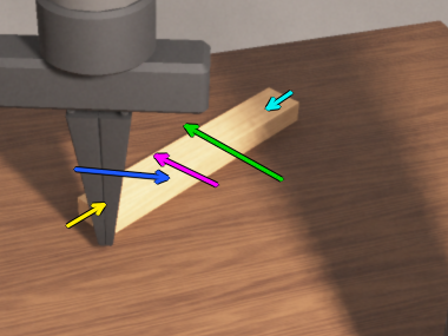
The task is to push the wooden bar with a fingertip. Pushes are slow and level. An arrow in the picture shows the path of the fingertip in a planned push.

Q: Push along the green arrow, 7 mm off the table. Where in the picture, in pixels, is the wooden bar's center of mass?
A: (195, 156)

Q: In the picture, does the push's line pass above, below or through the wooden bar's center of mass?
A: Above it

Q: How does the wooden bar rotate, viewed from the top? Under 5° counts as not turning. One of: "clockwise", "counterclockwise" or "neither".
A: counterclockwise
